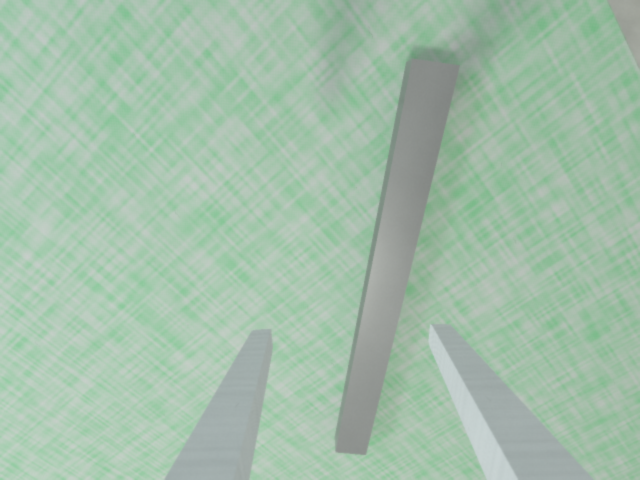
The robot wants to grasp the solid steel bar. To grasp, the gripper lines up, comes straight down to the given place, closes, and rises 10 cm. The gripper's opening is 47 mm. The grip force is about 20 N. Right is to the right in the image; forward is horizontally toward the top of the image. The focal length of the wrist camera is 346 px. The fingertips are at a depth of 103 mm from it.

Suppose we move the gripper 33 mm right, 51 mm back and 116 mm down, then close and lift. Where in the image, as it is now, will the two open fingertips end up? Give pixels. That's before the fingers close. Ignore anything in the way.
(347, 292) and (418, 290)

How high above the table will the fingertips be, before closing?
5 mm

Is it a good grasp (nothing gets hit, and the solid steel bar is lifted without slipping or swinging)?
Yes.
